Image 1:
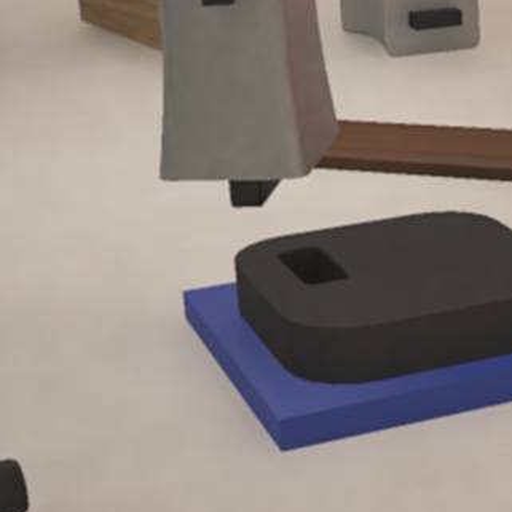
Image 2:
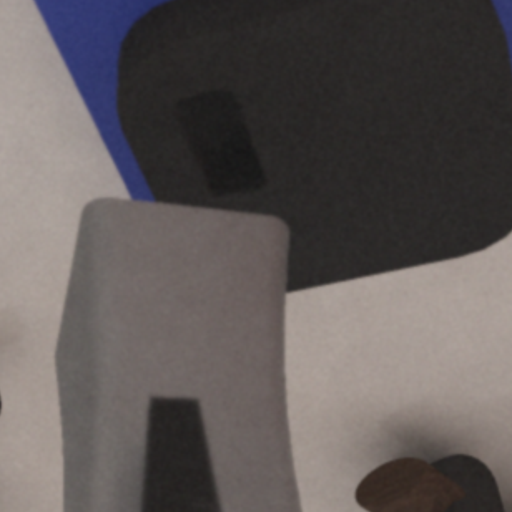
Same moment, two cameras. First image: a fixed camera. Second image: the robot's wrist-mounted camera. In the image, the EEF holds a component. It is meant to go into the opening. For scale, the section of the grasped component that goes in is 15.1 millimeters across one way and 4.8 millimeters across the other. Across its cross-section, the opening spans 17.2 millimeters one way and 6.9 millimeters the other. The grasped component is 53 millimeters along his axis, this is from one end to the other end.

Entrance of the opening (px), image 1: (312, 264)
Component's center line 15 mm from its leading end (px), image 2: (166, 364)
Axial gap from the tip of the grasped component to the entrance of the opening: 13 mm
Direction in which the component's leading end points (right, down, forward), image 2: [0.03, -0.63, 0.78]
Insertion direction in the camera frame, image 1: [0.04, 0.96, 0.29]
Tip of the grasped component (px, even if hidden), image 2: (163, 255)
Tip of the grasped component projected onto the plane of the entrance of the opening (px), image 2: (161, 172)
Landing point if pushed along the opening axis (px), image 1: (264, 277)
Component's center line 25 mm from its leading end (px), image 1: (243, 30)
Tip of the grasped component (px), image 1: (257, 193)
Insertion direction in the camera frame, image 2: [0.03, -0.63, 0.78]
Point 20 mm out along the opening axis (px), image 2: (232, 274)
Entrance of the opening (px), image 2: (221, 146)
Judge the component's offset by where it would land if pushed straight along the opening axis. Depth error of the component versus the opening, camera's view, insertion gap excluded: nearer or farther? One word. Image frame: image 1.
nearer
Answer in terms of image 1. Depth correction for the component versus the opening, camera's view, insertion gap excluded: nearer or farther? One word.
farther
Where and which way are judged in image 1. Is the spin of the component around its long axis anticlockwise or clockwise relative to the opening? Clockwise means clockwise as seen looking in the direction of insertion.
Clockwise
